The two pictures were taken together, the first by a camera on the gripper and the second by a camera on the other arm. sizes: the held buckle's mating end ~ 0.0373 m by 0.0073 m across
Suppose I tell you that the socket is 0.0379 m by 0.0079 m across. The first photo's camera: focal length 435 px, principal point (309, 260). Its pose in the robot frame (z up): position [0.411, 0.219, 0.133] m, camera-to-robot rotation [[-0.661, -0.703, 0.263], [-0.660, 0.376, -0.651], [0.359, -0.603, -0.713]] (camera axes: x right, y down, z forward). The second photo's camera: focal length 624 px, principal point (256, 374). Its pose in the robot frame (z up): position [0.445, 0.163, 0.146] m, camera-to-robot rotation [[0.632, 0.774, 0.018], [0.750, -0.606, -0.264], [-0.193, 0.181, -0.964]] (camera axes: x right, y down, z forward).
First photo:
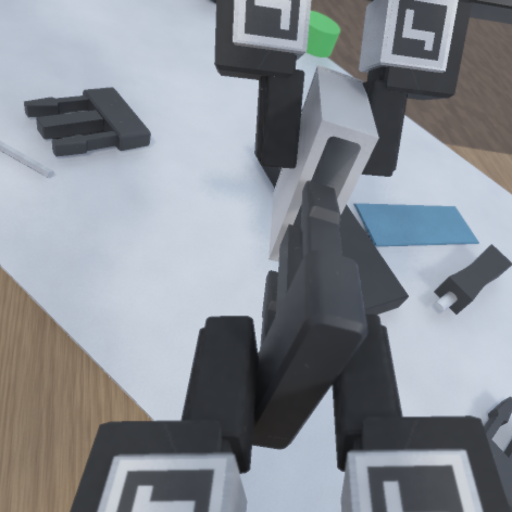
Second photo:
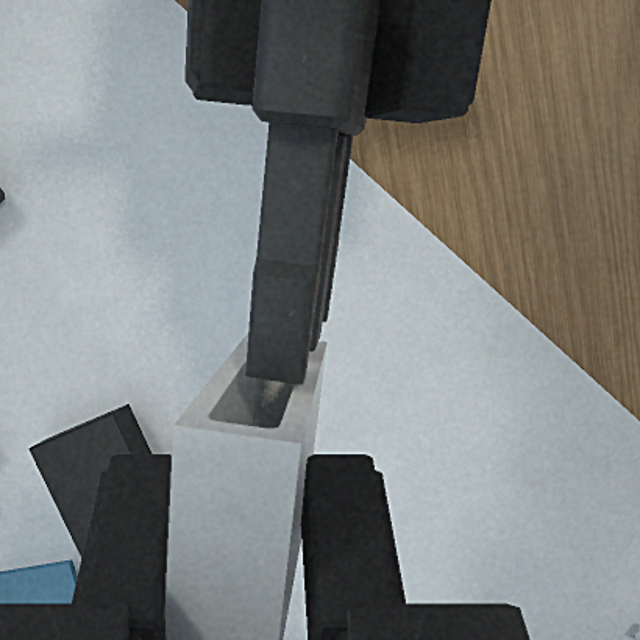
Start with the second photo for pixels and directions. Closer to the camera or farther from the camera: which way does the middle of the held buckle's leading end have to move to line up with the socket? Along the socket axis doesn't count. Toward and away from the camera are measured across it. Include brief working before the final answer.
The second photo: leading end at (293, 341), socket at (268, 373)
The first photo: leading end at (297, 237), socket at (317, 205)
Let g be the gap along the axis, d the offset away from the second photo's camera, and s the offset to the right in the second photo
s ≈ 3.0 mm
In the second photo it looks 5.0 mm out along the axis: 0.95 g + 0.3 d - 0.01 s = 5.0
In the first photo it looks 7.9 mm out along the axis: 0.6 g + 0.77 d - 0.22 s = 7.9
Solving: g = 2.4 mm, d = 9.3 mm
=> closer

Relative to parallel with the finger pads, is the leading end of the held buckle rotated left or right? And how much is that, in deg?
0 degrees

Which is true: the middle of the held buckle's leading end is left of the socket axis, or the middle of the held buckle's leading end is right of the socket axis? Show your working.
Leading end at (293, 341), socket at (268, 373)
Gap along the axis ≈ 2.4 mm
Pushed straight in, it lands at (291, 357)
Its miss has a component of 21.4 px right
Scale that way ≈ 7.07 px/mm
Offset = 21.4 / 7.07 = 3.0 mm
=> right

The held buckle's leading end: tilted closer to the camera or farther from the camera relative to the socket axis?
farther

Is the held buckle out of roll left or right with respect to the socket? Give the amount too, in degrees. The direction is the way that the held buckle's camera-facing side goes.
left, 2 degrees

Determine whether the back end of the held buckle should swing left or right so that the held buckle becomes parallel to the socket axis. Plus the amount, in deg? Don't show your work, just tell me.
left, 1 degree

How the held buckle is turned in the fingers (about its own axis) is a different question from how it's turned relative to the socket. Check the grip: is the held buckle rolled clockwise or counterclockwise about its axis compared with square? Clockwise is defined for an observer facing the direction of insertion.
clockwise
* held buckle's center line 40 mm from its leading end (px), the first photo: (297, 367)
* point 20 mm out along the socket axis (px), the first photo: (320, 261)
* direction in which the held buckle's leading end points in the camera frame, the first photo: [-0.02, -0.65, 0.76]
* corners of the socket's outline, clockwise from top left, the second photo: (261, 337), (309, 343), (278, 430), (205, 419)
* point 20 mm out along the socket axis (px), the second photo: (282, 221)
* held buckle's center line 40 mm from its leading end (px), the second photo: (329, 37)
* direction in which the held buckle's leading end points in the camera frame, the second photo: [-0.09, 0.93, 0.36]
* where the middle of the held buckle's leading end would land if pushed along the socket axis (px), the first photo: (297, 231)

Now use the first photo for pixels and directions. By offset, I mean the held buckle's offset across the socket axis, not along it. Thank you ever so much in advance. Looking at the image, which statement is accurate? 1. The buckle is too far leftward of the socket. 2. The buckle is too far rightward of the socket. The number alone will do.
1

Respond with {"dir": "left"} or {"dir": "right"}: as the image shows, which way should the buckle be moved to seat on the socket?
{"dir": "right"}
